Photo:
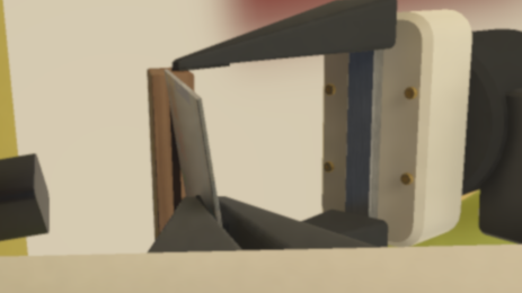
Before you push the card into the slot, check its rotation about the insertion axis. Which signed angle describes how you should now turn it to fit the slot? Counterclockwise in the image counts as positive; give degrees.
-8°
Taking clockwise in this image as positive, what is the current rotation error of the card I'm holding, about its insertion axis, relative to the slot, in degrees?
-8°
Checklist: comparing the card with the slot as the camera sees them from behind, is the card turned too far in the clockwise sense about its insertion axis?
No
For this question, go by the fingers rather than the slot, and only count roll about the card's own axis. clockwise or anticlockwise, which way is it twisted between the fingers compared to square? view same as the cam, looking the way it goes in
anticlockwise
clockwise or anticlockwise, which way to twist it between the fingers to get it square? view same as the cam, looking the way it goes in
clockwise
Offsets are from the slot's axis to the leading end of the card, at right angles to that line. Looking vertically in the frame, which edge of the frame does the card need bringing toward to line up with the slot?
The bottom edge
